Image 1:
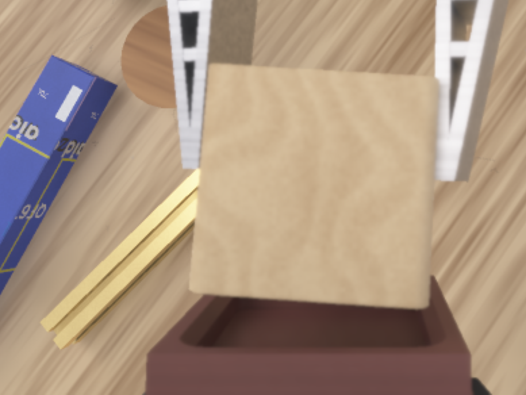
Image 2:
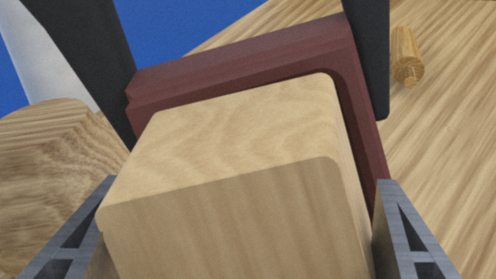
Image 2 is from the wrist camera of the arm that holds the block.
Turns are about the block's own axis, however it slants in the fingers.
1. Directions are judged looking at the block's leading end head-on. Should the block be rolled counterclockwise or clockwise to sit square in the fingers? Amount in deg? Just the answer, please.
counterclockwise, 16.8 degrees
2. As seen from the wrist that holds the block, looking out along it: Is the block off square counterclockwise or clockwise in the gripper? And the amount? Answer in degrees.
counterclockwise, 16.8 degrees
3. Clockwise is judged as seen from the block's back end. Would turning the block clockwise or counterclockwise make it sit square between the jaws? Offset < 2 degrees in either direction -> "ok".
clockwise
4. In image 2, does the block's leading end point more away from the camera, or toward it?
away
